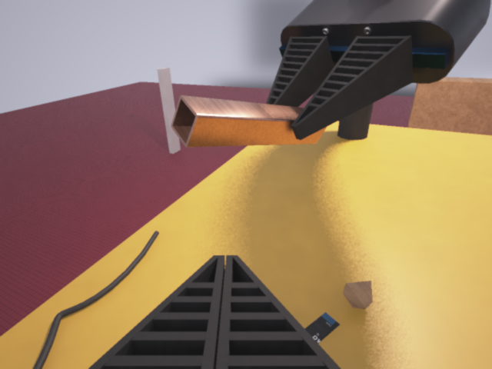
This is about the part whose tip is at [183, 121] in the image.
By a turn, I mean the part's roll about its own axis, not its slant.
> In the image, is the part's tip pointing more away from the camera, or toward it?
toward
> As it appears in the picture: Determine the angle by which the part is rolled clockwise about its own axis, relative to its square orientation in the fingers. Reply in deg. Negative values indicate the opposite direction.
22
